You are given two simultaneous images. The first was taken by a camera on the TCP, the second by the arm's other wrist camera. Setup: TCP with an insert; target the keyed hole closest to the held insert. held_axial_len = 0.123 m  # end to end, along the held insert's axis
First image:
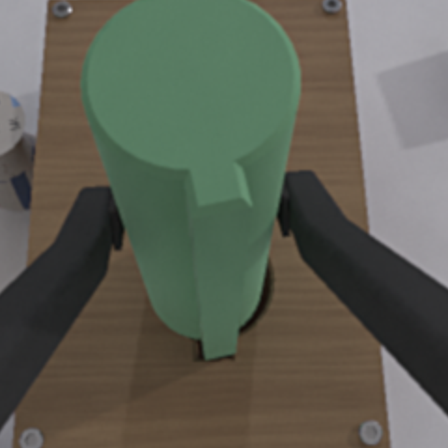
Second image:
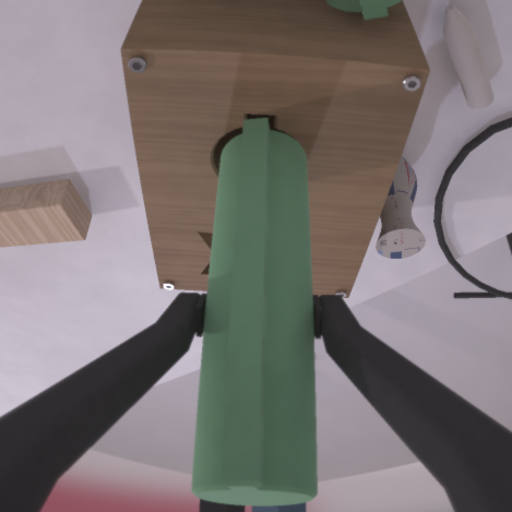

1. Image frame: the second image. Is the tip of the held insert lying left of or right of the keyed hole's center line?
right
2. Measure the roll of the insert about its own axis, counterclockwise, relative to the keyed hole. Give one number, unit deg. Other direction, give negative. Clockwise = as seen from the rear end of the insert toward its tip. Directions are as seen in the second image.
+11
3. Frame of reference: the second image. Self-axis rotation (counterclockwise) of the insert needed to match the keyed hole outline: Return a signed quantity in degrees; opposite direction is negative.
-11
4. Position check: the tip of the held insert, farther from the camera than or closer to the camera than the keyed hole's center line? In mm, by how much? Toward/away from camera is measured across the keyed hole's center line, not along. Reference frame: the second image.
closer, 0.8 mm
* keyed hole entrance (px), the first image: (212, 280)
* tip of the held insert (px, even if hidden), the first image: (204, 283)
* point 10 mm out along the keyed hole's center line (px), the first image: (212, 271)
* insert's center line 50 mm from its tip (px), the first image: (201, 229)
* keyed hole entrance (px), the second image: (257, 160)
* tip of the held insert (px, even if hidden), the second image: (263, 159)
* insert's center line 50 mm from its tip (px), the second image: (260, 269)
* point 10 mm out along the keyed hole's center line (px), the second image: (256, 179)
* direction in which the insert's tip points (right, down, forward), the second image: [0.02, -0.79, 0.62]
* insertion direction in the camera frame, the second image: [0.02, -0.79, 0.62]
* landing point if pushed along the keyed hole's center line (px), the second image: (263, 159)
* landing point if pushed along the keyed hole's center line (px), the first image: (204, 283)
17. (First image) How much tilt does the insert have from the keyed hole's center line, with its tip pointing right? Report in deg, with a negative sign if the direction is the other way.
0
